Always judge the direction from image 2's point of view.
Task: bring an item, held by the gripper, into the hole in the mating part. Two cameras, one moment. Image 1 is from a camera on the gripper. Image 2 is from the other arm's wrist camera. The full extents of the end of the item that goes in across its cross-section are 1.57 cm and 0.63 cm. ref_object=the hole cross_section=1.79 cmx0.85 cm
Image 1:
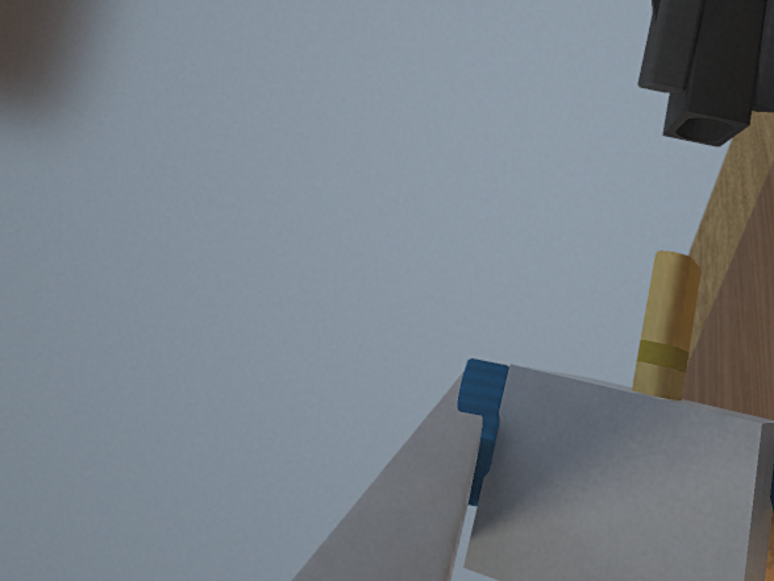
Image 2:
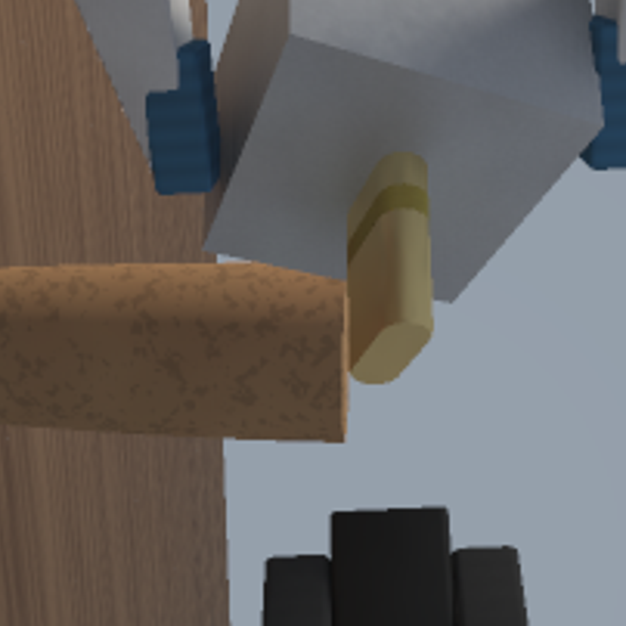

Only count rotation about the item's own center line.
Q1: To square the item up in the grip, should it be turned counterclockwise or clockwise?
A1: Counterclockwise
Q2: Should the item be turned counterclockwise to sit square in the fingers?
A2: Yes
